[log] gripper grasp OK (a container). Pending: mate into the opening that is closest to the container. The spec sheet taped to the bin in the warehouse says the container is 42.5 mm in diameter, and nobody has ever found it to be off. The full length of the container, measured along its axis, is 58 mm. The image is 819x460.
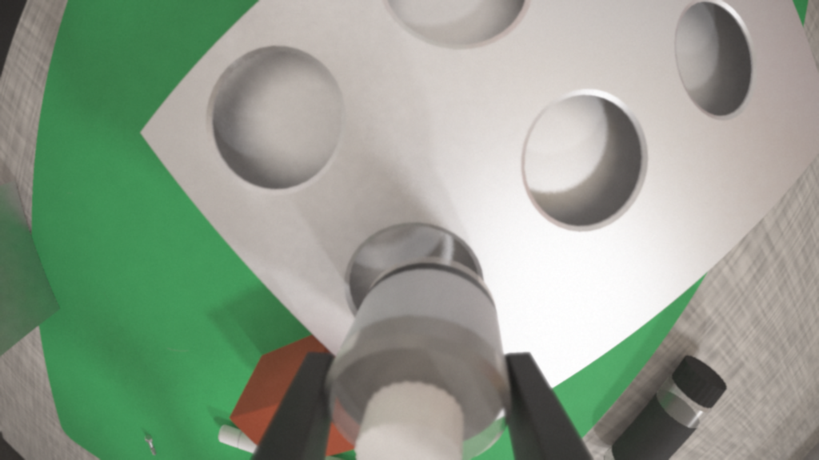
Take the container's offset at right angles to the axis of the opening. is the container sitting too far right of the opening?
yes
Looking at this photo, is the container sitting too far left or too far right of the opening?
It's sitting too far right.
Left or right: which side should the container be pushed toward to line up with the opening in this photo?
left
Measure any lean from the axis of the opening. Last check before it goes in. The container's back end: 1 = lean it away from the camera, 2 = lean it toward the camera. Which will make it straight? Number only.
1
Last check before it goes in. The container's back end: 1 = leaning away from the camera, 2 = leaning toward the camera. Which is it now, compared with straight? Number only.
2
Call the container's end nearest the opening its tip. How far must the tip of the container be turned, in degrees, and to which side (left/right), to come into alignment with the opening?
6.5 degrees, left
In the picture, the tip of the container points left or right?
right
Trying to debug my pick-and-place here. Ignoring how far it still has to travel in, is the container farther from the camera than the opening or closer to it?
Farther
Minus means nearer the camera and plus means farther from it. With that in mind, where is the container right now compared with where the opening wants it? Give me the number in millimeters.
+6.1 mm
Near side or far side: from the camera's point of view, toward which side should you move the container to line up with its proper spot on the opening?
Near side
